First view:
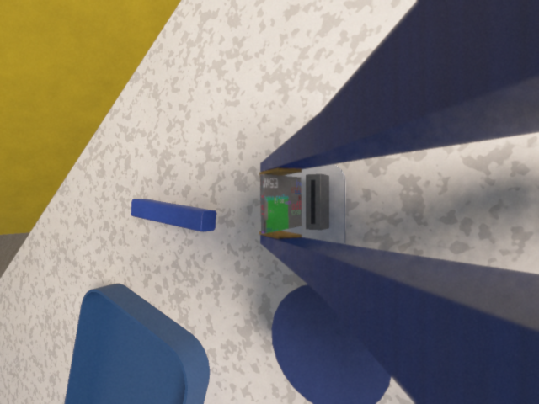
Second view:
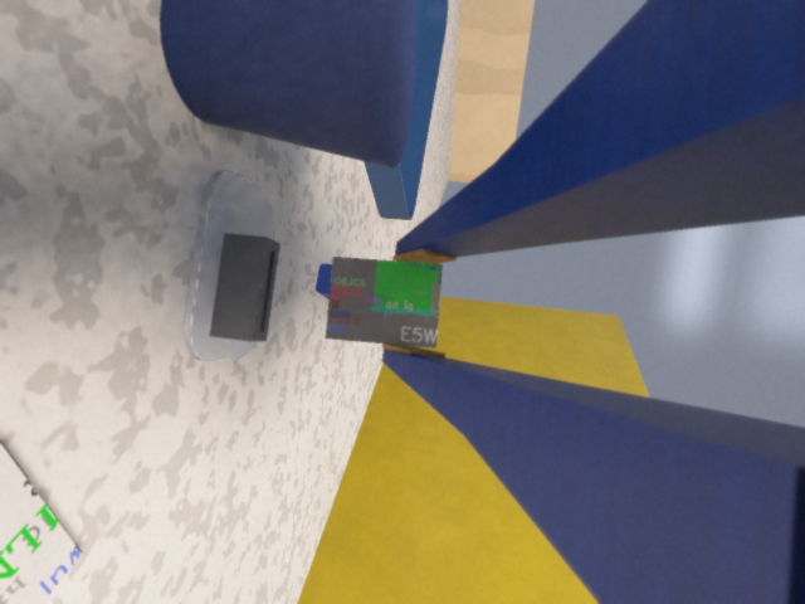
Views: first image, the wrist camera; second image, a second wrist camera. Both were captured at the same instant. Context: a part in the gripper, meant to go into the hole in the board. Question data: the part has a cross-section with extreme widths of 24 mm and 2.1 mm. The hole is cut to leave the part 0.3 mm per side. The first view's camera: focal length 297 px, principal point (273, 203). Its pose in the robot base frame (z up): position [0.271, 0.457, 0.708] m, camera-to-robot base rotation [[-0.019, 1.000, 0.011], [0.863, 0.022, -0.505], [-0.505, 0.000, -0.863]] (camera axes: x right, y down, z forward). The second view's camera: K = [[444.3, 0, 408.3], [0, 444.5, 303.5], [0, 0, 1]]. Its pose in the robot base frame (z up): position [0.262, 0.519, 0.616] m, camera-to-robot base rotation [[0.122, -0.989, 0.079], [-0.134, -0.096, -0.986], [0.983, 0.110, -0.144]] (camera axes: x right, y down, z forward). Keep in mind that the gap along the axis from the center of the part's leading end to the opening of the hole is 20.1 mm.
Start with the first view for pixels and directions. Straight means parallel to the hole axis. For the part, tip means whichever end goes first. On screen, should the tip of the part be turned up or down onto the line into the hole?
down

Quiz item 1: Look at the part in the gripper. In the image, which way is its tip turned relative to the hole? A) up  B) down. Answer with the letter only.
A

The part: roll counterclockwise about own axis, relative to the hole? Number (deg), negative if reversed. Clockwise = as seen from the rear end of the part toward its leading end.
0

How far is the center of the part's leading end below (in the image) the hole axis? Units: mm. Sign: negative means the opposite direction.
-0.1

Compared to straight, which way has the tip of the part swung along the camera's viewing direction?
Toward the camera

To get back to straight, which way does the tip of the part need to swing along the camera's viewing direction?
Away from the camera
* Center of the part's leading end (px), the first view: (299, 201)
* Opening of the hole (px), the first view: (313, 201)
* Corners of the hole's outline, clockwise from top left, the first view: (310, 179), (315, 179), (315, 224), (310, 224)
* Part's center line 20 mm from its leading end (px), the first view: (278, 203)
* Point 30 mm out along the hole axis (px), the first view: (287, 201)
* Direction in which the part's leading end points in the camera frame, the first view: [0.55, -0.03, 0.84]
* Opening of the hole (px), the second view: (267, 290)
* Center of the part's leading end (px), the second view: (329, 297)
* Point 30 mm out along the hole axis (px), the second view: (363, 301)
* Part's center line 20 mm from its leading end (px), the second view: (397, 303)
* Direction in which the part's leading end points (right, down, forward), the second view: [-0.99, -0.08, 0.10]
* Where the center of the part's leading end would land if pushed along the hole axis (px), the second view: (265, 290)
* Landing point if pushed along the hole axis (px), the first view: (315, 201)
